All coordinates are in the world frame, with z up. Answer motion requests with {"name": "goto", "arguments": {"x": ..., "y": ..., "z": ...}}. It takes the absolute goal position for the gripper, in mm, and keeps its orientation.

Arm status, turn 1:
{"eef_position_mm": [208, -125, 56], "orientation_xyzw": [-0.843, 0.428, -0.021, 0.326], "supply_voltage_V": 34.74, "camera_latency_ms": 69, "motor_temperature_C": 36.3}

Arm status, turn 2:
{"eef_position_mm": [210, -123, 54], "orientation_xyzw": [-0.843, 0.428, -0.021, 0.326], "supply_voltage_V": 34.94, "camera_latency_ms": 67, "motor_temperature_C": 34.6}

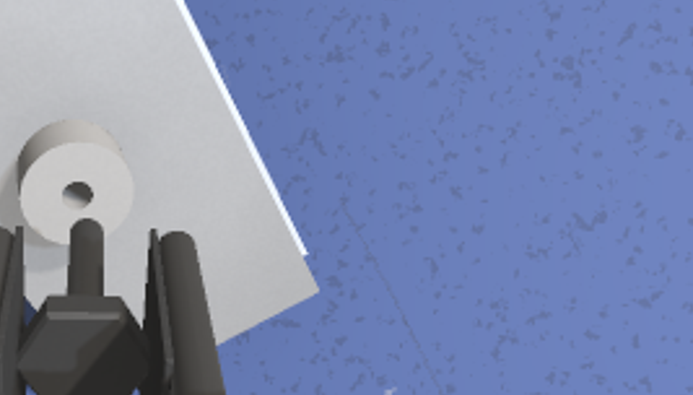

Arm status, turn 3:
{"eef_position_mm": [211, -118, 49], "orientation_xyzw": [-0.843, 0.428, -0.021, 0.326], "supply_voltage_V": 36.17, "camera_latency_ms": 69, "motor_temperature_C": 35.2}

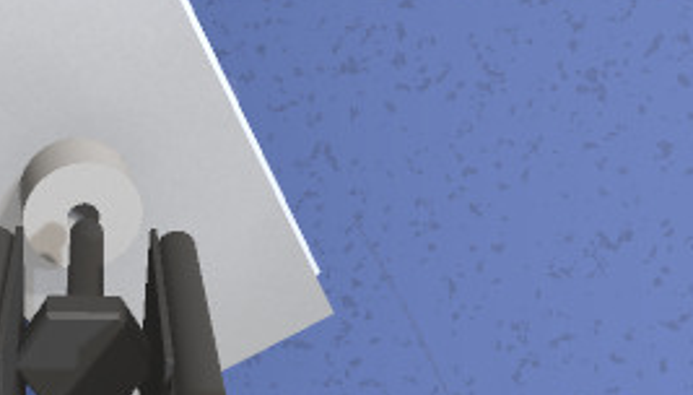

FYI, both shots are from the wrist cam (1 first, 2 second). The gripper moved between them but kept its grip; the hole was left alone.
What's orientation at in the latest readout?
[-0.843, 0.428, -0.021, 0.326]

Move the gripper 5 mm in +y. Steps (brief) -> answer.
Now at [211, -118, 49]
Move by [0, 5, 0]
x: 211 + 0 = 211
y: -118 + 5 = -113
z: 49 + 0 = 49
Answer: {"name": "goto", "arguments": {"x": 211, "y": -113, "z": 49}}

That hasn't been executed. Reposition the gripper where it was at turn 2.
{"name": "goto", "arguments": {"x": 210, "y": -123, "z": 54}}
